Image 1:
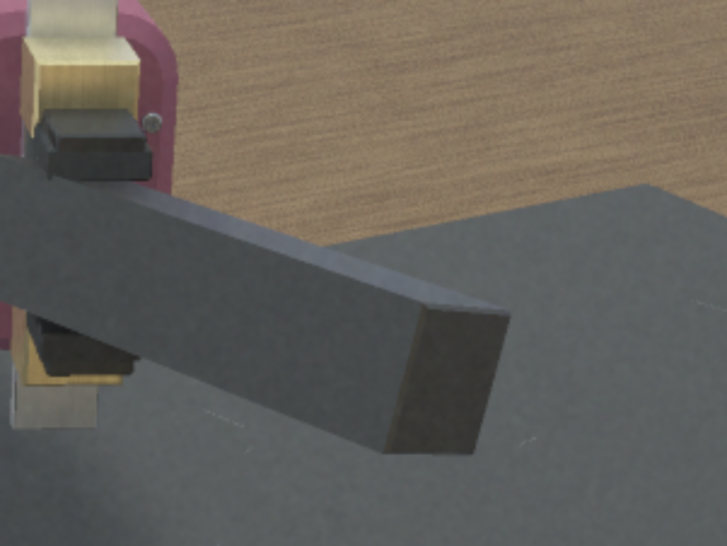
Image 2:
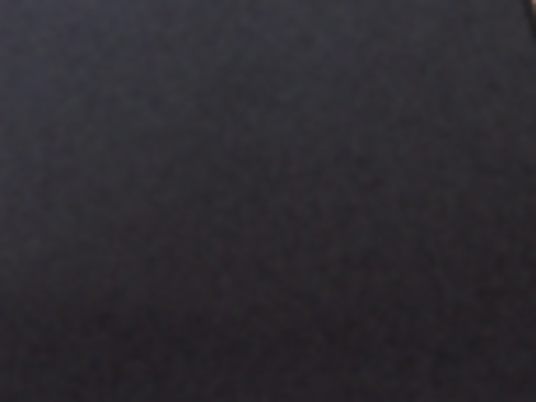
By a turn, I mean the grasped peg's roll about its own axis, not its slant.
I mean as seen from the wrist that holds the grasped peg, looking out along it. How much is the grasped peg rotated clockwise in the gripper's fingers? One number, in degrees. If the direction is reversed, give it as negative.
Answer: -15

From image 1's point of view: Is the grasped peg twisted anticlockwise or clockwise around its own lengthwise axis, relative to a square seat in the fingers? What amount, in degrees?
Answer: Clockwise, 15 degrees

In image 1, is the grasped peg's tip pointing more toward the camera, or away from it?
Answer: Toward

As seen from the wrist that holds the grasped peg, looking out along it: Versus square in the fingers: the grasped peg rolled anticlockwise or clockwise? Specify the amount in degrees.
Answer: Anticlockwise, 15 degrees

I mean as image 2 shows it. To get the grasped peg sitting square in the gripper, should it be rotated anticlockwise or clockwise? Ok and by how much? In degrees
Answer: Clockwise, 15 degrees

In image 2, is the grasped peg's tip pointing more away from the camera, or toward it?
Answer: Away
